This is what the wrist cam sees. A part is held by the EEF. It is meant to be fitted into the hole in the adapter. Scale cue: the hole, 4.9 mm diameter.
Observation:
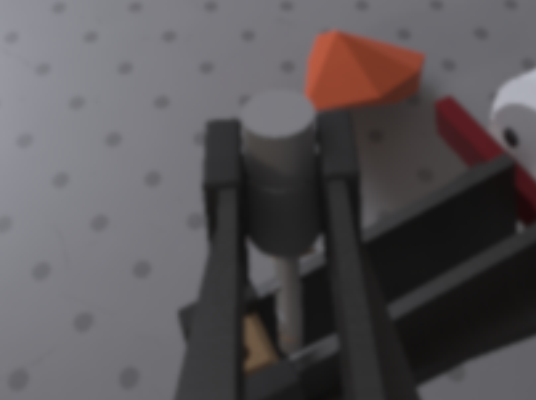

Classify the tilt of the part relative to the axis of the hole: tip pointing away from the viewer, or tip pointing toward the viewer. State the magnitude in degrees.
0°
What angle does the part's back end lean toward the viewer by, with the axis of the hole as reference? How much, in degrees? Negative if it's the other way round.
0
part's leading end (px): [291, 345]
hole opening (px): [238, 353]
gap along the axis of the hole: 1.5 mm
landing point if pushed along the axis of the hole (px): [292, 350]
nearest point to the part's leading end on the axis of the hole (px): [237, 347]
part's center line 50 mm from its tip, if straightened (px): [279, 142]
